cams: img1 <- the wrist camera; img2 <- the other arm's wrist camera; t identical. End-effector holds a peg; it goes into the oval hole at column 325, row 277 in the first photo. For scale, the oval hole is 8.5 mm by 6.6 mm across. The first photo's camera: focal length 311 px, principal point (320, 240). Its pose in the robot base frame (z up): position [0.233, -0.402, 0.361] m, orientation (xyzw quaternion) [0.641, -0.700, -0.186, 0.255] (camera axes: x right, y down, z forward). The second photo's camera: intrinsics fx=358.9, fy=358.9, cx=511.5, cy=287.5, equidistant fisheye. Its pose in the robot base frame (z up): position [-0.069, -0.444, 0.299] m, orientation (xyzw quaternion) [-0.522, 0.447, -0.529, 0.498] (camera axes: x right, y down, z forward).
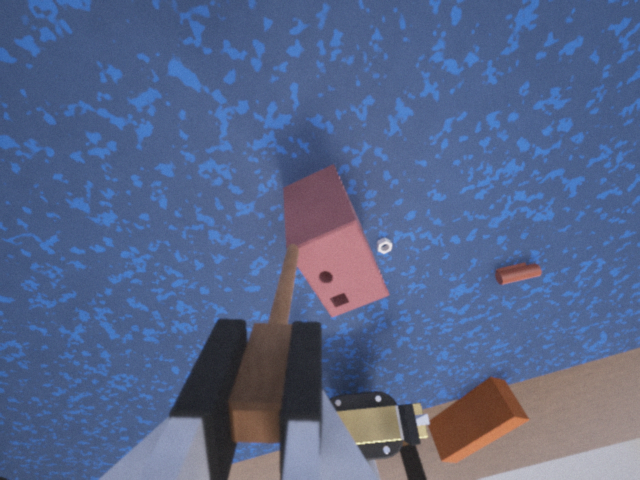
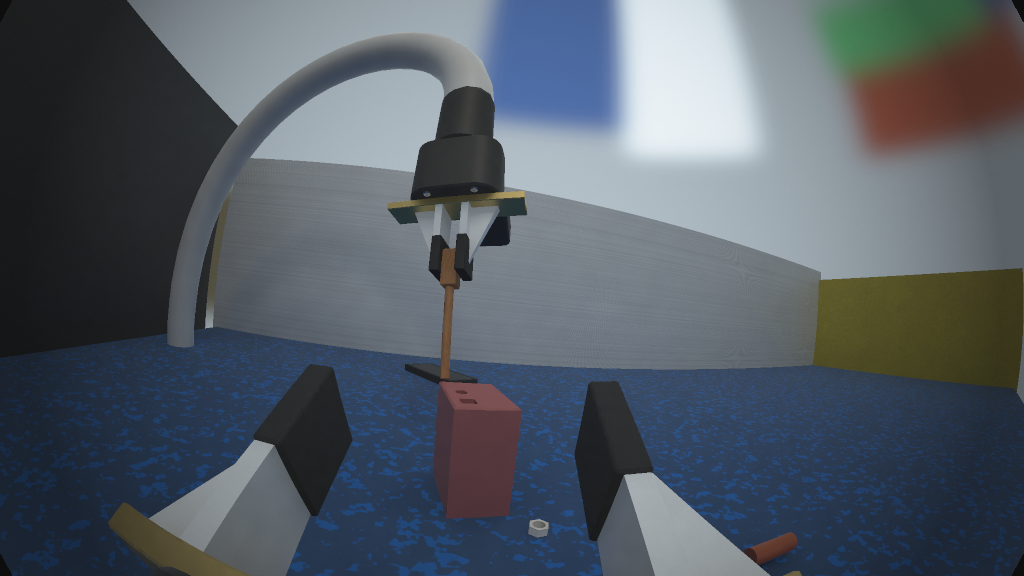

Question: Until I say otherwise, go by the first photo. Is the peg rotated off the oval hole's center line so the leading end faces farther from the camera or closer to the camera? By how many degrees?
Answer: 16° farther
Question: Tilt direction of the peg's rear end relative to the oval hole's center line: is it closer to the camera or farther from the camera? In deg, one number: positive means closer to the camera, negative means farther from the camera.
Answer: 16
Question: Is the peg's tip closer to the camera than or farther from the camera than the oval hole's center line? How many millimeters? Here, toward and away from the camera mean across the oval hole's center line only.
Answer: 21 mm closer
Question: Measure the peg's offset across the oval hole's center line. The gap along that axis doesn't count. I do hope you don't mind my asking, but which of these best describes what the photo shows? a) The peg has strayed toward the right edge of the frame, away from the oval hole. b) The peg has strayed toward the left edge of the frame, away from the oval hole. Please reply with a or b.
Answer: b
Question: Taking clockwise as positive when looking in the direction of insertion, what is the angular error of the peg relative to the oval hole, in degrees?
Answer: 27°
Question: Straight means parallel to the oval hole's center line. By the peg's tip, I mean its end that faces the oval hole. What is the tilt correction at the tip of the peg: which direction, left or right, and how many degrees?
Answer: Left, 5°
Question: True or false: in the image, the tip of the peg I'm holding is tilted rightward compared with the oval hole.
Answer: True
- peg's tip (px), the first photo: (292, 251)
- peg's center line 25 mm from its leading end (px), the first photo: (287, 277)
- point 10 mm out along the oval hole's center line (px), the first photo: (328, 292)
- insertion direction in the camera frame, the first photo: [-0.12, -0.59, 0.80]
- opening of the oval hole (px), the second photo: (461, 391)
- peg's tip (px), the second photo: (444, 378)
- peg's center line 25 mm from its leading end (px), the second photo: (446, 339)
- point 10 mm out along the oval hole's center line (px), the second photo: (462, 374)
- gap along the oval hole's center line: 2 mm
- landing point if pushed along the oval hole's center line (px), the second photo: (444, 381)
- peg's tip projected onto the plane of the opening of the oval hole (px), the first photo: (292, 249)
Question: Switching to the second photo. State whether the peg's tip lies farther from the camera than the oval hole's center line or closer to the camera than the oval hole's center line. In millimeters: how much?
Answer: 22 mm farther
